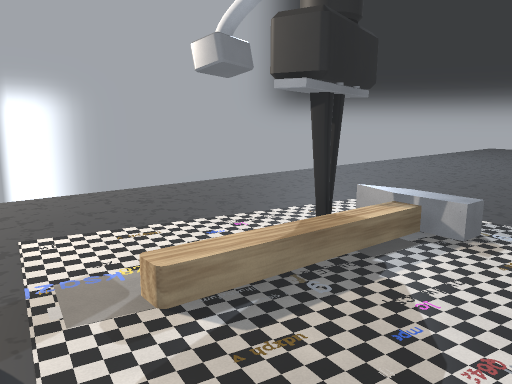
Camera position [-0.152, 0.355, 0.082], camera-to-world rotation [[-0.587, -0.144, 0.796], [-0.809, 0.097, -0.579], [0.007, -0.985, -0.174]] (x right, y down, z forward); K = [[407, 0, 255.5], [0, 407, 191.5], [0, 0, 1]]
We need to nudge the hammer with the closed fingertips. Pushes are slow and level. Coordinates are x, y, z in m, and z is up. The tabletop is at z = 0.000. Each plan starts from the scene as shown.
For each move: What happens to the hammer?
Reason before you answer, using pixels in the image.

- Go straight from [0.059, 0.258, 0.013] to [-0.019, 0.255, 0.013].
Center of mass: [409, 213]
Path: [176, 240] to [263, 282]
Looking along the push, its line passes 0.176 m right of the center of mass.
Pushing on the right turns it counterclockwise.
Answer: It slides, and turns counterclockwise by about 15° (seen from above).

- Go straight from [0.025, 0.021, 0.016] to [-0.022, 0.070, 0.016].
Center of mass: [409, 213]
Path: [451, 201] to [480, 219]
Looking along the push, its line passes 0.042 m left of the center of mass.
Pushing on the left turns it clockwise.
Answer: It slides, and turns clockwise by about 25° (seen from above).

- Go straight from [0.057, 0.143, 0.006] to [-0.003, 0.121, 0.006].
Center of mass: [409, 213]
Path: [322, 224] to [411, 238]
Looking along the push, its line passes 0.048 m right of the center of mass.
Pushing on the right turns it counterclockwise.
Answer: It slides, and turns counterclockwise by about 40° (seen from above).

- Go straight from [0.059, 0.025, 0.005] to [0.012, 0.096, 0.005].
Center of mass: [409, 213]
Path: [412, 207] to [412, 230]
Looking along the push, its line passes 0.002 m left of the center of mass.
That leaves almost no lever to turn it.
Answer: It slides along with almost no turn.

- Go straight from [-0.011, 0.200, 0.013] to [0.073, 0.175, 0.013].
Center of mass: [409, 213]
Path: [336, 253] to [274, 216]
Looking along the push, its line passes 0.104 m left of the center of mass.
Pushing on the left turns it clockwise.
Answer: It slides, and turns clockwise by about 35° (seen from above).

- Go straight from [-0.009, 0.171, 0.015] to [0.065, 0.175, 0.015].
Center of mass: [409, 213]
Path: [369, 240] to [281, 216]
Looking along the push, its line passes 0.092 m left of the center of mass.
Pushing on the left turns it clockwise.
Answer: It slides, and turns clockwise by about 30° (seen from above).
